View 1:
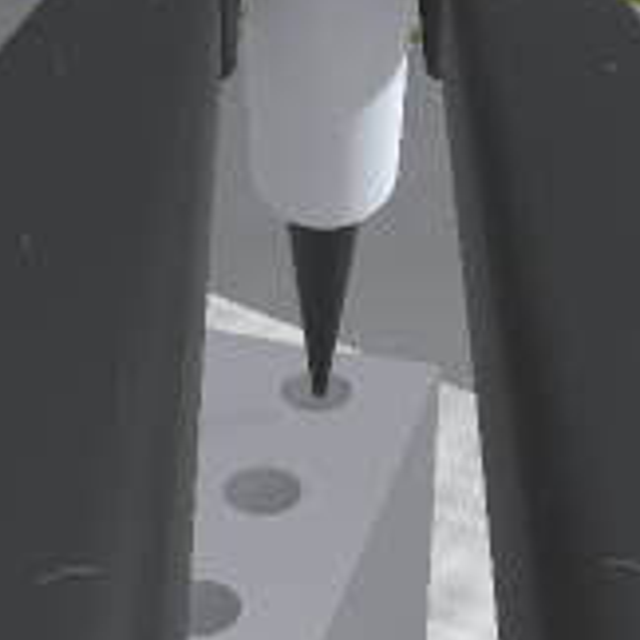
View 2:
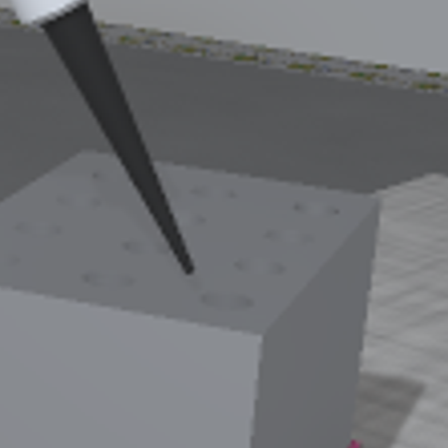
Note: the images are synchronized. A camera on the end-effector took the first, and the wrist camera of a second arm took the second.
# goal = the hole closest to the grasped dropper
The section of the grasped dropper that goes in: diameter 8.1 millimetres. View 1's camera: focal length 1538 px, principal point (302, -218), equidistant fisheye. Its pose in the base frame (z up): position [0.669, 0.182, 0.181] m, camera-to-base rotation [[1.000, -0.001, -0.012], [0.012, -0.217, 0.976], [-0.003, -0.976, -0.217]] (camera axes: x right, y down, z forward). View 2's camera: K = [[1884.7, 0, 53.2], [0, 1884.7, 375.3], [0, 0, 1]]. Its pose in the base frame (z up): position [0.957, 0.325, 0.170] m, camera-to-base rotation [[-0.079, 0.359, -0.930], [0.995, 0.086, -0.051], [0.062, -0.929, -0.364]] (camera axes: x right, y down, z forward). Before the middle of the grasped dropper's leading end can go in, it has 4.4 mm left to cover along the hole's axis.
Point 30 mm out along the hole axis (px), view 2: (245, 117)
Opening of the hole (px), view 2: (226, 300)
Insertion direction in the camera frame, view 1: [0.00, 0.98, 0.22]
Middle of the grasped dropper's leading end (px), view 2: (190, 272)
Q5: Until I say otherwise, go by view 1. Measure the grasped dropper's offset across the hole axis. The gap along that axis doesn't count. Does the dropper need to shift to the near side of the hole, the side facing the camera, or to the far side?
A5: far
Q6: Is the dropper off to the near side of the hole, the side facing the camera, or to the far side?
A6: near
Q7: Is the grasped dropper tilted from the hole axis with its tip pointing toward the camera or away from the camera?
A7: Away
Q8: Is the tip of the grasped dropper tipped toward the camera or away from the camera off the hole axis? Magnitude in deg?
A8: Away, 30°
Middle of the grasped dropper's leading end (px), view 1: (319, 390)
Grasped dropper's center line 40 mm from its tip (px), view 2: (80, 47)
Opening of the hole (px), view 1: (316, 391)
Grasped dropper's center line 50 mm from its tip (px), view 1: (324, 151)
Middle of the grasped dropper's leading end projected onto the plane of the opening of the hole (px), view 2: (188, 298)
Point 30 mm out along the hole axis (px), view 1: (316, 170)
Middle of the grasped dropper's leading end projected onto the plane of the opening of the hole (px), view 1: (319, 421)
